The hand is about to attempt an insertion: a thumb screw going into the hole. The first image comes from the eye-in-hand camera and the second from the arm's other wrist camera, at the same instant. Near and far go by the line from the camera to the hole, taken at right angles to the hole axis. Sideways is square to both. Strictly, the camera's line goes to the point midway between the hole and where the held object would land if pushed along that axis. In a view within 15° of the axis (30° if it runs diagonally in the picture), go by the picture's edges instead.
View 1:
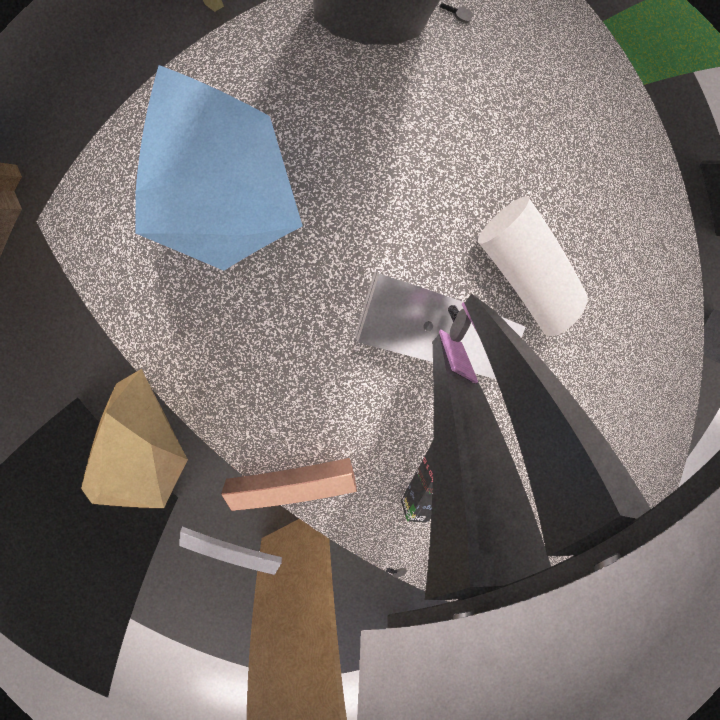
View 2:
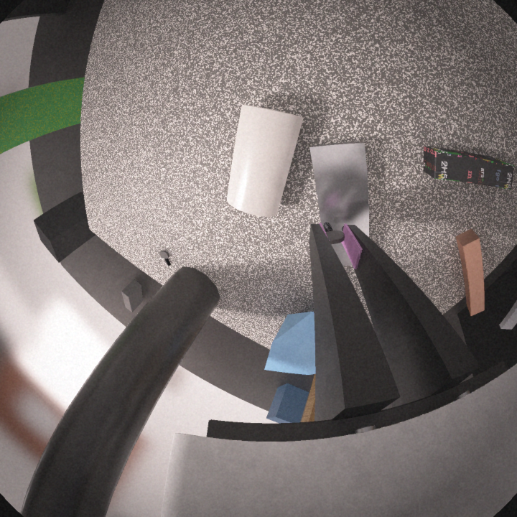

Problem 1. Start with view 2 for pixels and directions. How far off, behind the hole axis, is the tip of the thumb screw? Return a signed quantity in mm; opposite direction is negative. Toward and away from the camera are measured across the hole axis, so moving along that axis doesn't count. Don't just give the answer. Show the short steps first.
View 2: leading end at (326, 225), hole at (345, 229)
View 1: leading end at (452, 309), hole at (428, 326)
Let g be the gap along the axis, d the offset away from view 2's camera, and s the offset to the right in view 2
s ≈ -13.5 mm
In view 2 it looks -2.2 mm out along the axis: 0.45 g + 0.89 d + 0.08 s = -2.2
In view 1 it looks 4.8 mm out along the axis: 0.41 g - 0.9 d + 0.12 s = 4.8
Solving: g = 6.1 mm, d = -4.3 mm
Answer: -4.3

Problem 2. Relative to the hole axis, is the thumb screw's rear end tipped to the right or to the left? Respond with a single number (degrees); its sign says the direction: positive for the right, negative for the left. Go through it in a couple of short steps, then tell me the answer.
Leading end at (326, 225)
20 mm back along its center line: (333, 240)
If it were straight, that would be at (323, 239)
The difference has a component of 10.2 px to the right
At about 1.62 px/mm, that's 10.2 / 1.62 = 6.3 mm
Its rear end leans asin(6.3 / 20) = 18° that way, so its leading end points to the left
Answer: 18

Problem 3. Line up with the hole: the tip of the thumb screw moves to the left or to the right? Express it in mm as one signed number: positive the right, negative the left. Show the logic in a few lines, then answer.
Leading end at (326, 225), hole at (345, 229)
Gap along the axis ≈ 6.2 mm
Pushed straight in, it lands at (327, 221)
Its miss has a component of 18.6 px to the left
Scale that way ≈ 1.38 px/mm
Offset = 18.6 / 1.38 = 13.5 mm
Answer: 13.5
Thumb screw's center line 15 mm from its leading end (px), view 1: (459, 324)
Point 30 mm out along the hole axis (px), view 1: (451, 343)
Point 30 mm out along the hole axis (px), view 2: (344, 251)
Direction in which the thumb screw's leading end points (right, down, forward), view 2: [0.04, -0.59, 0.81]
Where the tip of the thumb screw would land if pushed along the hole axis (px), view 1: (447, 306)

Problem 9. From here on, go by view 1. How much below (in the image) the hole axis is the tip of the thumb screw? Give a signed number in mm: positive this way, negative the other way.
-13.6

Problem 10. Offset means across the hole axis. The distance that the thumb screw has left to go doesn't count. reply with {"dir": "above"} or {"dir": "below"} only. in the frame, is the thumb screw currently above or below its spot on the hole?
{"dir": "above"}
